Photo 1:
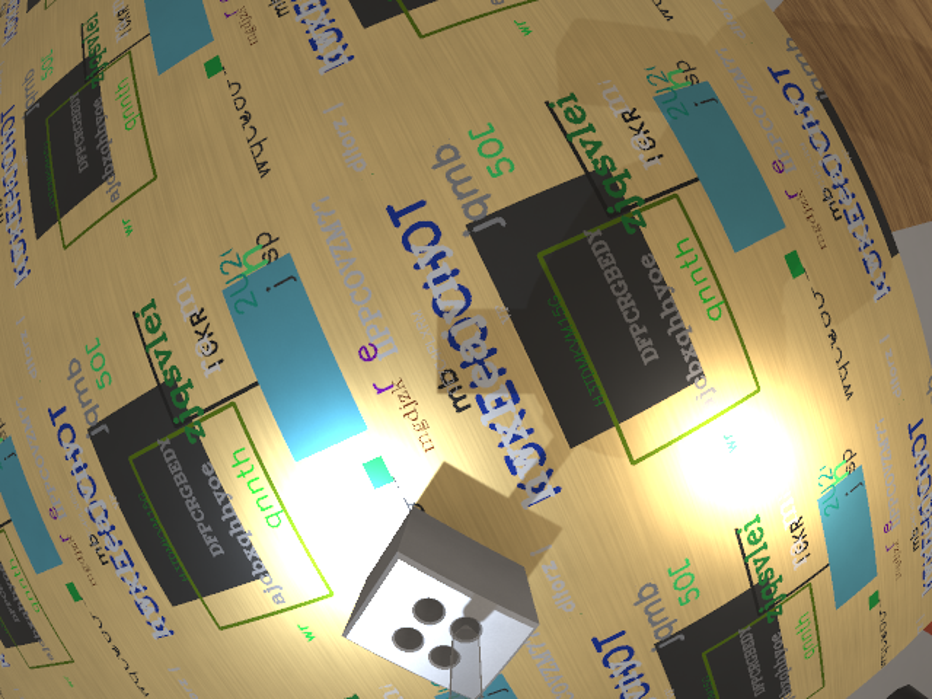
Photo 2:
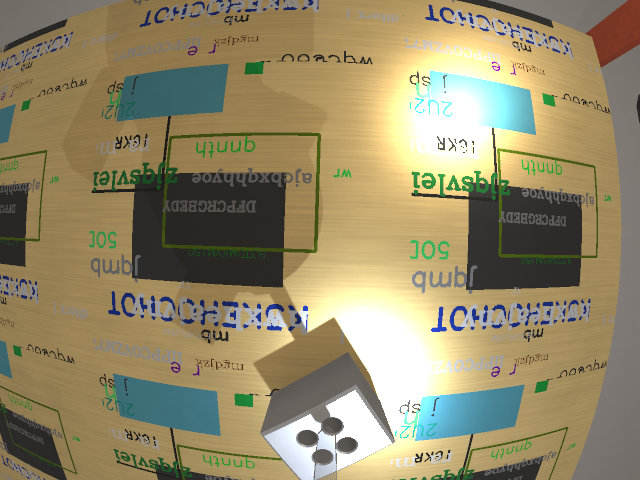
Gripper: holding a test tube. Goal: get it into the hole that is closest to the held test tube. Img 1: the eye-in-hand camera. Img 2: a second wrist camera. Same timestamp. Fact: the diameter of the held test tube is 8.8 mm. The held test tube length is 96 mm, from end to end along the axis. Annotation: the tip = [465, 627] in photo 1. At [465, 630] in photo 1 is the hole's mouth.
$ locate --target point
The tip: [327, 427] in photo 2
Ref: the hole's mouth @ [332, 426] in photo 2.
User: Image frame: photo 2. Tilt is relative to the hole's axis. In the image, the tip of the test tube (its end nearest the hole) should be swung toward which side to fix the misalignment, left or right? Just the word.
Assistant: left
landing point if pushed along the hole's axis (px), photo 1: [465, 623]

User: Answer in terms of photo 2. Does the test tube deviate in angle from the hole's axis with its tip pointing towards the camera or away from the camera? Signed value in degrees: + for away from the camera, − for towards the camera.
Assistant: 1
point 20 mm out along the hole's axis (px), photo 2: [333, 449]
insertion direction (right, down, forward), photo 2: [0.00, 0.00, 1.00]
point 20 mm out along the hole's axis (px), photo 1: [465, 663]
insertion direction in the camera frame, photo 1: [0.00, 0.00, 1.00]
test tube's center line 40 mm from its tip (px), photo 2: [325, 478]
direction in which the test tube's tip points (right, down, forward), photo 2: [0.03, 0.02, 1.00]

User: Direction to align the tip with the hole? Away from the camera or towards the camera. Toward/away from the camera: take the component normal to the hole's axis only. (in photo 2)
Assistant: away
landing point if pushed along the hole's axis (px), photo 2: [326, 424]
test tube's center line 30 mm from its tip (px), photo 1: [465, 679]
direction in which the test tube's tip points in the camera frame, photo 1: [0.00, 0.04, 1.00]
